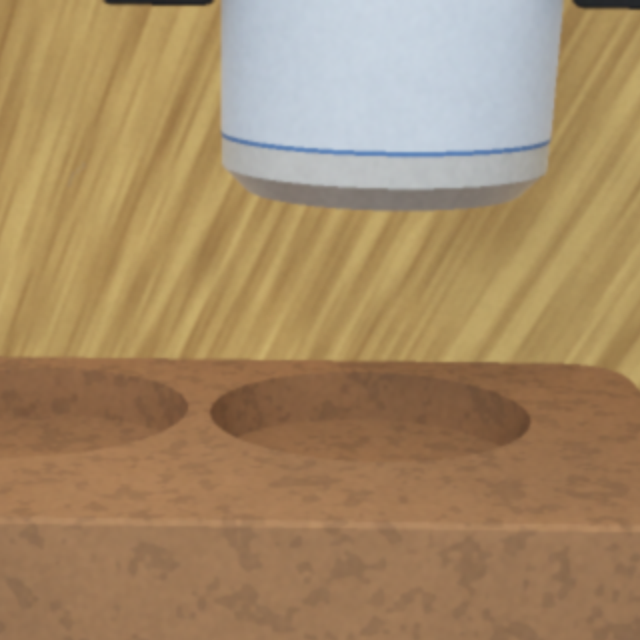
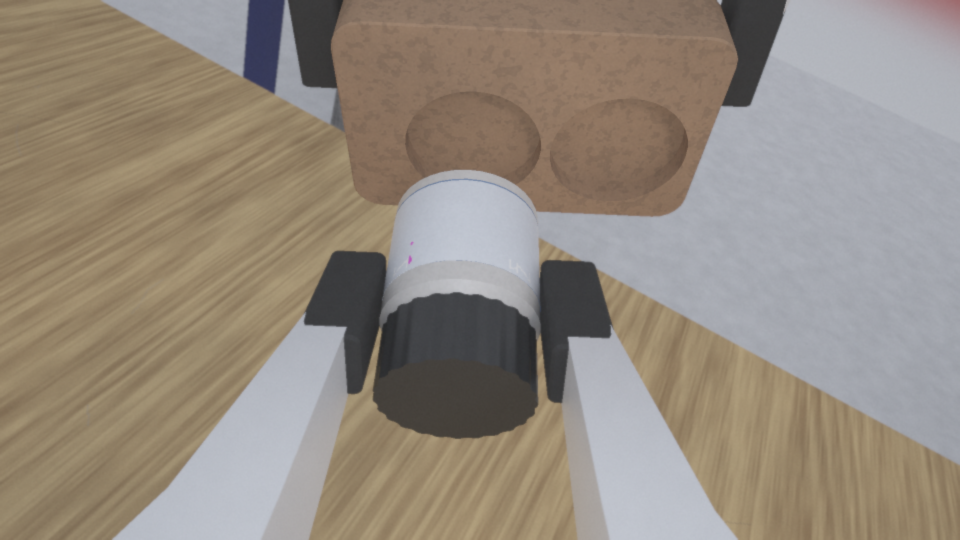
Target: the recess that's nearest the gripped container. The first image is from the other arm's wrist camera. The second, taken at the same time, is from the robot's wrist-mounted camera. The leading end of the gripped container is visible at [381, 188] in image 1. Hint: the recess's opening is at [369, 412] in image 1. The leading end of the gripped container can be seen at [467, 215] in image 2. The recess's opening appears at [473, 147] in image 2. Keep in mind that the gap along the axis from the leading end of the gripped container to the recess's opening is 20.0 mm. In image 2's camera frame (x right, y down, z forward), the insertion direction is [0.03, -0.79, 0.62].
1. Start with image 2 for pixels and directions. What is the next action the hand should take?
It's lined up and straight, so slide it straight in.
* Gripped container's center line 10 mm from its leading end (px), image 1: [387, 65]
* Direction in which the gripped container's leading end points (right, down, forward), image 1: [-0.01, 0.92, 0.39]
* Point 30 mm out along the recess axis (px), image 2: [466, 255]
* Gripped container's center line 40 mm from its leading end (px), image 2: [455, 396]
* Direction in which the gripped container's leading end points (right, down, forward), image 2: [0.03, -0.77, 0.63]
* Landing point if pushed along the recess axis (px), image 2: [471, 146]
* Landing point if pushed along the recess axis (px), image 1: [372, 412]
